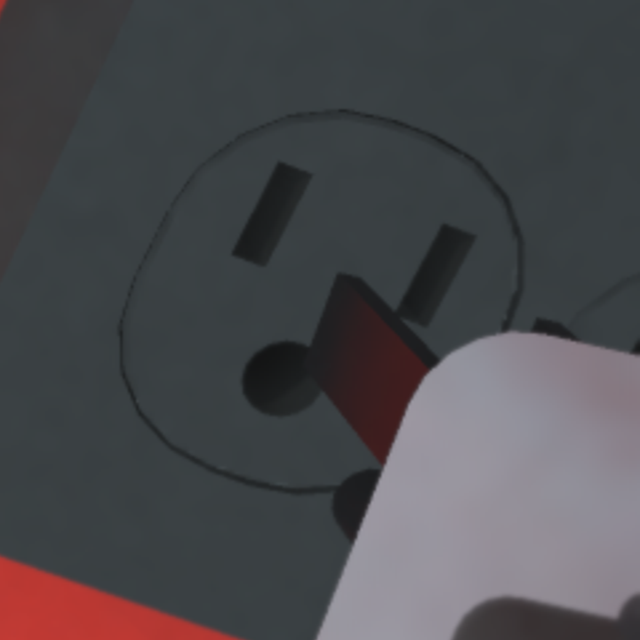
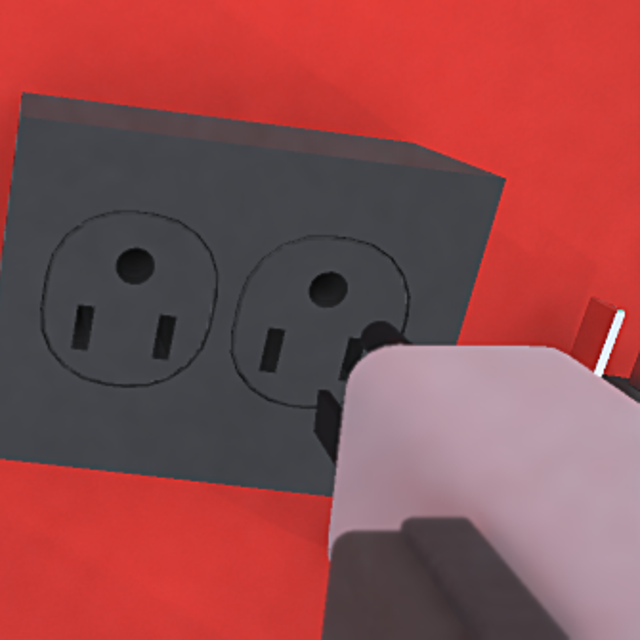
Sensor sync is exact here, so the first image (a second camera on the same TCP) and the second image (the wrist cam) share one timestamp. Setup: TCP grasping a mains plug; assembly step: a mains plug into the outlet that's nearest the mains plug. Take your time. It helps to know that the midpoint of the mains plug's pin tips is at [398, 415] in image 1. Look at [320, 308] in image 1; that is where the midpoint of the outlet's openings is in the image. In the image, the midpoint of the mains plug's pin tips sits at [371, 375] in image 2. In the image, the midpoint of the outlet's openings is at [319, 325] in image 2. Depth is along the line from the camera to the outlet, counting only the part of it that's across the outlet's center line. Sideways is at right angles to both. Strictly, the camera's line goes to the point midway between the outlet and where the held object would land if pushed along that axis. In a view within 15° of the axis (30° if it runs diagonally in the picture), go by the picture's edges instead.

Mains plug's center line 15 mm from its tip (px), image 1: [527, 566]
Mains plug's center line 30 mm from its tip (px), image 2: [510, 536]
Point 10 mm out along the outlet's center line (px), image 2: [346, 356]
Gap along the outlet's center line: 15.2 mm
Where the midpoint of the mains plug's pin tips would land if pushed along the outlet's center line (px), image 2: [327, 326]
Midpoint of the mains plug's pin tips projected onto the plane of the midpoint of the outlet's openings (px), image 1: [305, 302]
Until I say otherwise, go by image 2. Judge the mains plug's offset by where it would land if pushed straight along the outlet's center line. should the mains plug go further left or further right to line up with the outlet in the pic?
further left
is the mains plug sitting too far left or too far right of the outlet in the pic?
too far right
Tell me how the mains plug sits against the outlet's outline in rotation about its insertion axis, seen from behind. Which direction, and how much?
Counterclockwise, 7 degrees
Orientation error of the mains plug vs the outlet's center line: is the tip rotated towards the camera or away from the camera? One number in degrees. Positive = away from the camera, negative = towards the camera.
1
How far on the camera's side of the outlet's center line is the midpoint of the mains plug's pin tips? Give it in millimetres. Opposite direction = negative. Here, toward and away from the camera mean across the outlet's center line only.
-0.9
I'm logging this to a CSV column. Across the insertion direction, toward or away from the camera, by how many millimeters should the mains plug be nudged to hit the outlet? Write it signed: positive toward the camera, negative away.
0.9
